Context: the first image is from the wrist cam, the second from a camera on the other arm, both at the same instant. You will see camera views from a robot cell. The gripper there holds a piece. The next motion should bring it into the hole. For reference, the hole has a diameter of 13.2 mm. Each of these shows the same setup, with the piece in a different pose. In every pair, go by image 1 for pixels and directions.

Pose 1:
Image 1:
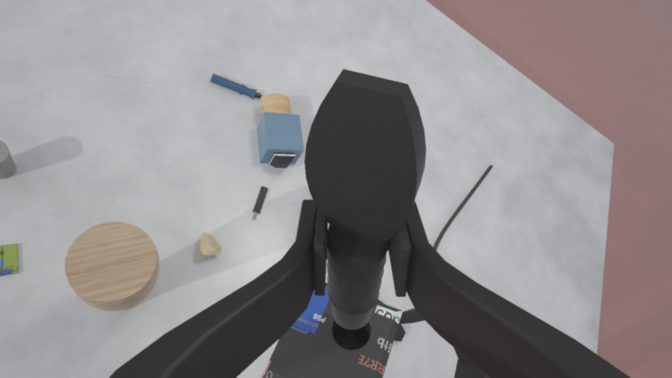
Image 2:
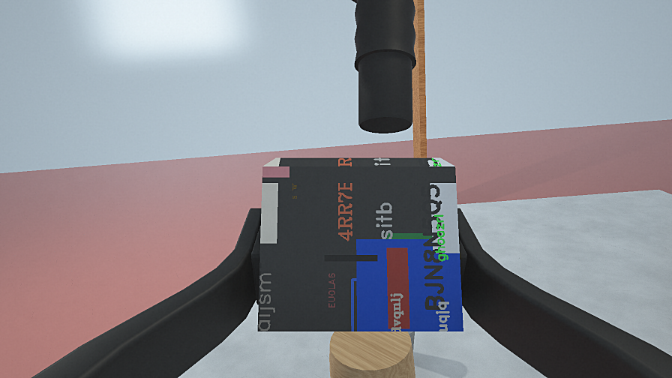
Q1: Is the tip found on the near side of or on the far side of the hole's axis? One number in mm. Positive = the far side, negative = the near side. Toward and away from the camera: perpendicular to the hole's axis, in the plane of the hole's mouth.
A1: 2.5
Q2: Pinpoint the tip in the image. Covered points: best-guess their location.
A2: (351, 310)
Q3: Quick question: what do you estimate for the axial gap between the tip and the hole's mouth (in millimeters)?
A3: 11.2 mm

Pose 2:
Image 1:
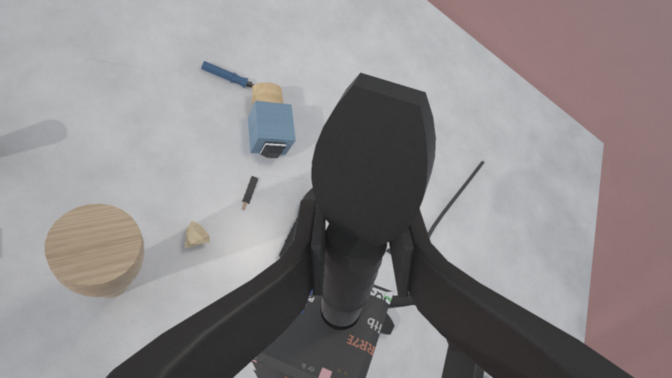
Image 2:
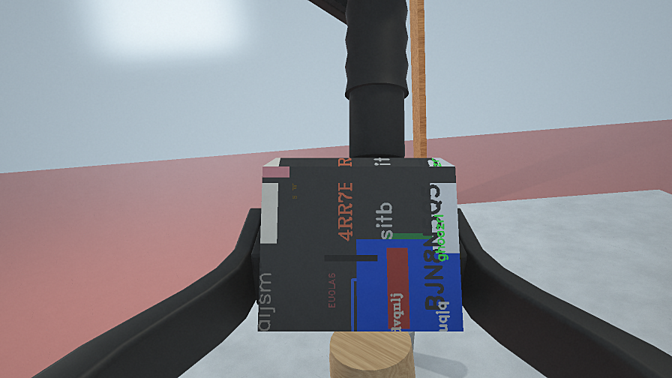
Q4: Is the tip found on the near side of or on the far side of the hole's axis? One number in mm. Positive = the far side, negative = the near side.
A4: 0.0
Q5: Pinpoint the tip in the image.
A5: (340, 307)
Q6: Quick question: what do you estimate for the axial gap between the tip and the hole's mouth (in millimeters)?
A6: 2.6 mm

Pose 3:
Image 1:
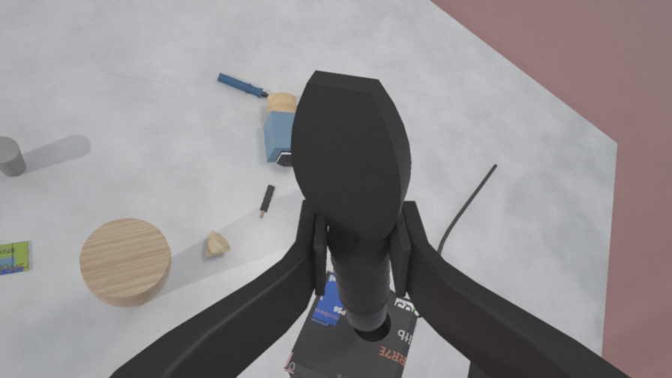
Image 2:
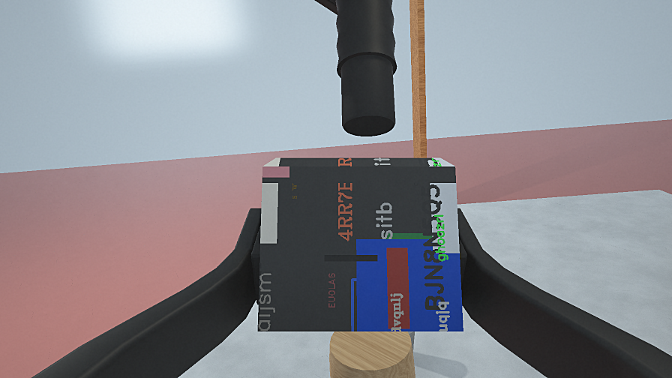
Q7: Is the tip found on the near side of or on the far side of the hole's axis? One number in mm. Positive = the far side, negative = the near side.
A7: -1.2
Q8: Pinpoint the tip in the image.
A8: (366, 311)
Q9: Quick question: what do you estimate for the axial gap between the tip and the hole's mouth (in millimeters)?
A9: 11.3 mm
